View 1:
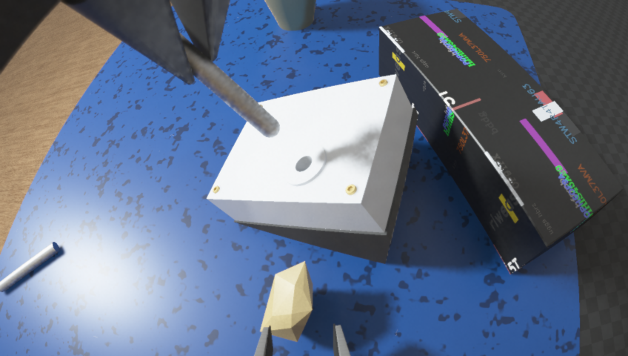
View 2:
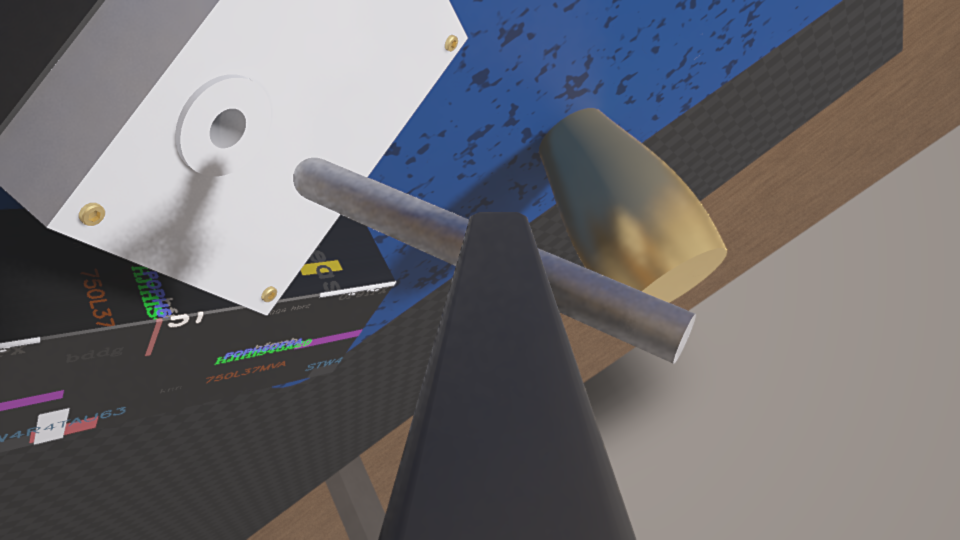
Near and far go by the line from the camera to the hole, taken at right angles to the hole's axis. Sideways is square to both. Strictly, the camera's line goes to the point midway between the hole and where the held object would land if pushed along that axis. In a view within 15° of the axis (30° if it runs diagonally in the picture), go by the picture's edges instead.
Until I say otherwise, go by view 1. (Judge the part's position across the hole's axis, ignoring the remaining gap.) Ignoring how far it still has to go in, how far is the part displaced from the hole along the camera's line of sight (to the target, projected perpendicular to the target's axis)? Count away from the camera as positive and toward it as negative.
+0.9 mm

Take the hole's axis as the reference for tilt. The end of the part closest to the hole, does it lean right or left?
It leans right.

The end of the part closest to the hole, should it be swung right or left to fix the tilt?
It should be swung left.

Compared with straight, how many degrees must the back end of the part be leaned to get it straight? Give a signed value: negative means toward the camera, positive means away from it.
-6.2°

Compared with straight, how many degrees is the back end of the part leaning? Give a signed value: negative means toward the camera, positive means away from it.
+6.2°
